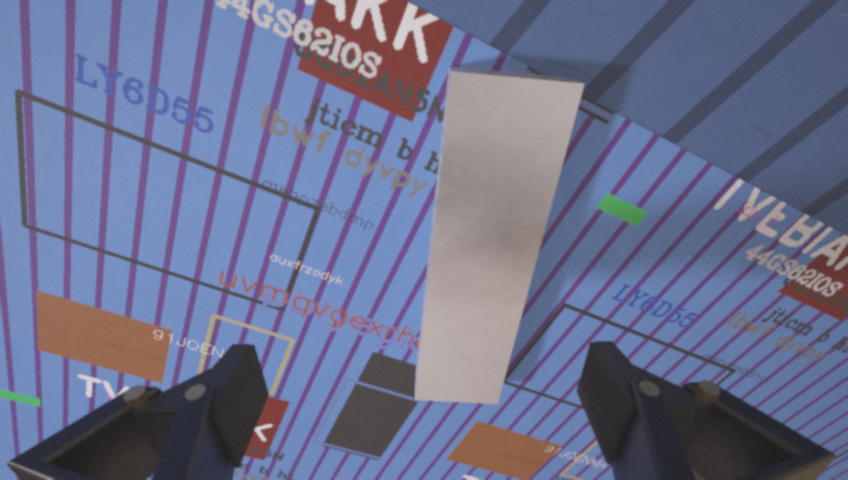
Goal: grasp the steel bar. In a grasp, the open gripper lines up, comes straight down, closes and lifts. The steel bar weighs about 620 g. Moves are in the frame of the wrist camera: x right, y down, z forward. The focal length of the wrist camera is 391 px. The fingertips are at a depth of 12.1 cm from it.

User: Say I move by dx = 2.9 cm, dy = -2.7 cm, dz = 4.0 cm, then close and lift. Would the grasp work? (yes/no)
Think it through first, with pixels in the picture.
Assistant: Open fingertips: (373, 271) and (613, 270)
Their height above the table: 0.6 cm
Way in: clear.
The fingers overlap it by 0.8 cm from their tips.
Width at the pads: 4.0 cm
Once gripped, the pads press on it head-on.
Weight: about 620 g
Center of mass: (478, 268), 0.2 cm horizontally from the middle of where it's gripped
The pads can hold that.
Answer: yes
